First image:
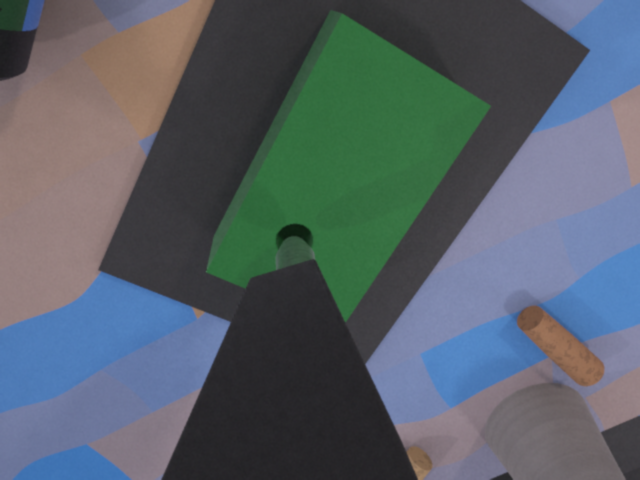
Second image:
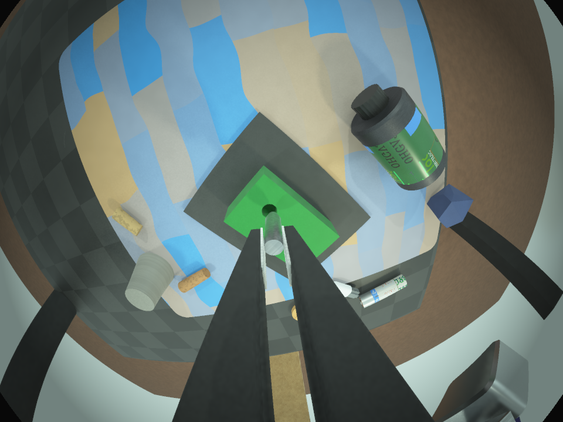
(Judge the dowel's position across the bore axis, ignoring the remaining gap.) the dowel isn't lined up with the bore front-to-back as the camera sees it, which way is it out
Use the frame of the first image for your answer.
forward, toward the camera

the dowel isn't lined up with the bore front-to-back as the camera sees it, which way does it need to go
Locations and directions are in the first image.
back, away from the camera
